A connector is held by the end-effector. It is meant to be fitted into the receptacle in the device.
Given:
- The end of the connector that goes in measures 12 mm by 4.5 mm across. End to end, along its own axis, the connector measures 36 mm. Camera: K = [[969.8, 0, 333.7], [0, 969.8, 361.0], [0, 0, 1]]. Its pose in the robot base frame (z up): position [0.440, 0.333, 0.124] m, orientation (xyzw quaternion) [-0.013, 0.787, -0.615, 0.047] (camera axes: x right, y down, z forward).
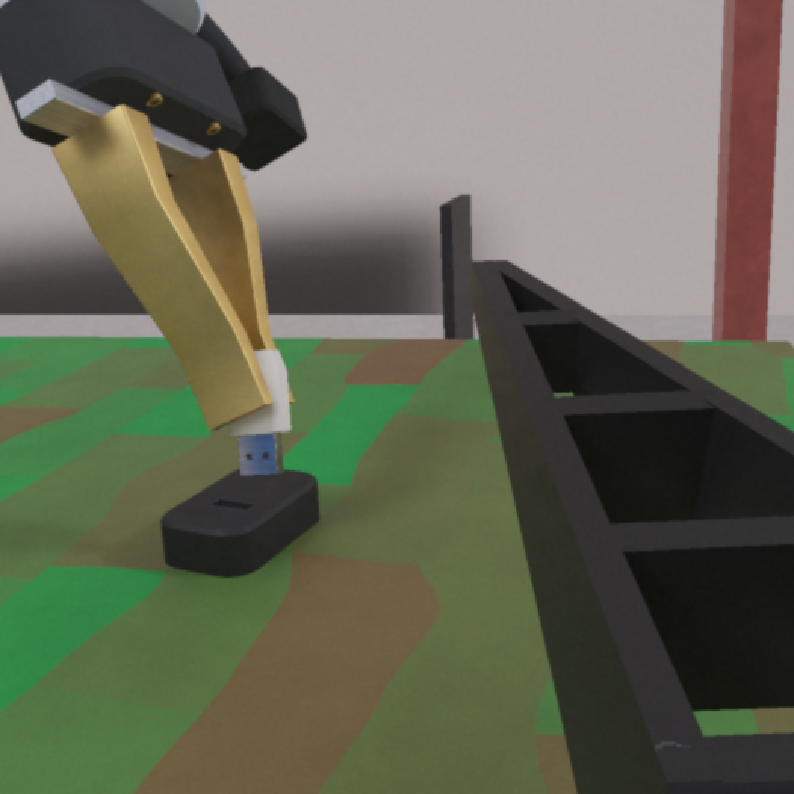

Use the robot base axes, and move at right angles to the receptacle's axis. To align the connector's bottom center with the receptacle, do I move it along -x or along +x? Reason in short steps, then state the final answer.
Move right ≈ -9.4 mm, along [-0.98, -0.19, 0.00]
Move to the far side ≈ 9.9 mm, along [0.19, -0.98, 0.00]
x: -9.4 × -0.98 + 9.9 × 0.19 = 11.1 mm
Answer: +x

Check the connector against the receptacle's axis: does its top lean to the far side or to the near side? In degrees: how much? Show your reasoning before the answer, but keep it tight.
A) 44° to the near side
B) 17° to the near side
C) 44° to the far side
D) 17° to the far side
If it were straight, the connector would be seen about 70° from end-on
It's seen about 87° from end-on
Its top leans 87 - 70 = 17° to the far side, so its bottom points to the near side
Answer: D

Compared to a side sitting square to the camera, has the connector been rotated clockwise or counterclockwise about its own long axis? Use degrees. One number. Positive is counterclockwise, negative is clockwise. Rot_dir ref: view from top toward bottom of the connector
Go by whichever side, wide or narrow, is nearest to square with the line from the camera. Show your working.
Across its bottom, its midline runs from [243, 476] to [280, 474]
Square to the camera, that would run from [241, 476] to [282, 473]
So it's rolled about 27° clockwise
Answer: -27

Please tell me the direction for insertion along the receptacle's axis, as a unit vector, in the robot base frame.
[0.00, 0.00, -1.00]

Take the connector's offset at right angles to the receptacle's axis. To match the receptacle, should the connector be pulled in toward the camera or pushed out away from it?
Pushed out

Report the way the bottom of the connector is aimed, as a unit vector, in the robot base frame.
[-0.04, 0.28, -0.96]

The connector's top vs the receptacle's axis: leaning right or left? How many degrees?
Right, 1°

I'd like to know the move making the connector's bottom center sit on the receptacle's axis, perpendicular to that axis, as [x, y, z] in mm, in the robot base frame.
[11.2, -7.8, 0.0]
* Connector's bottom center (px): [262, 475]
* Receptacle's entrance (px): [232, 504]
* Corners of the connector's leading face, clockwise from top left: [240, 476], [247, 475], [284, 473], [277, 475]
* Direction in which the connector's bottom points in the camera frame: [0.07, 1.00, -0.05]

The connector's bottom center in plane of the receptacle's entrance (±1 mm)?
No
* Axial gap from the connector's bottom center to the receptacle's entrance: 12.1 mm
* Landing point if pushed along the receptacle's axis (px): [265, 514]
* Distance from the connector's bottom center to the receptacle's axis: 13.6 mm
